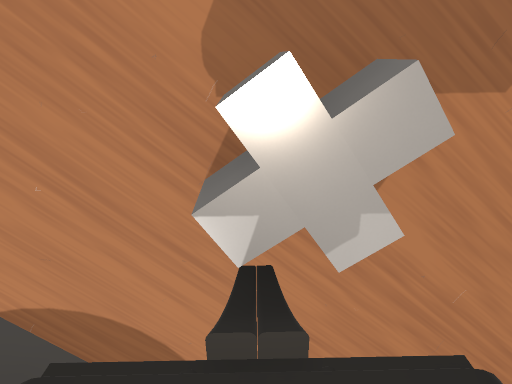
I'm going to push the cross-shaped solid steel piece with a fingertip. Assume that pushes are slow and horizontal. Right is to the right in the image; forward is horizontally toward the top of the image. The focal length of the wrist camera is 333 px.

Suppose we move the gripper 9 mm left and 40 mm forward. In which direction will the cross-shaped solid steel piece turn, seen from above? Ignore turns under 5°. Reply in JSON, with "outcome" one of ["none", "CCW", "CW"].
{"outcome": "CW"}

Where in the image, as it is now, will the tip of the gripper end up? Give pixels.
(230, 180)

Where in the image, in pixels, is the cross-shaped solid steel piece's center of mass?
(309, 161)

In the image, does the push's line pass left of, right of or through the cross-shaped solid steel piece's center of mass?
Left of it
